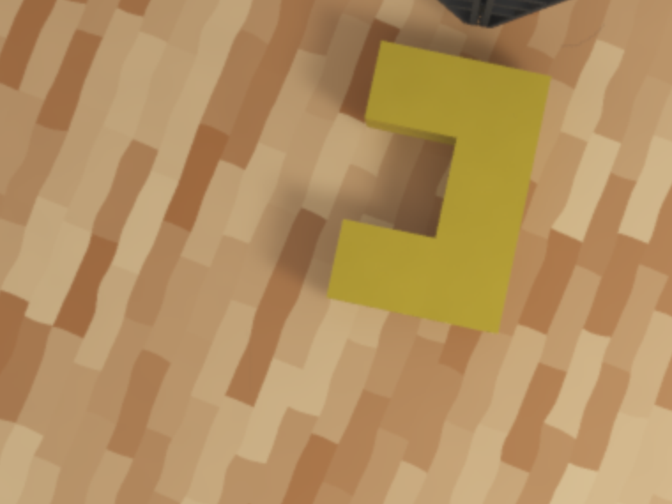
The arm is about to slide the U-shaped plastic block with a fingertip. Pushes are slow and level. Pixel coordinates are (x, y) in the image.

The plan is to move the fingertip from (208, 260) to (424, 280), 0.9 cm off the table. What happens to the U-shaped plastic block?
It slides, and turns counterclockwise by about 30° (seen from above).
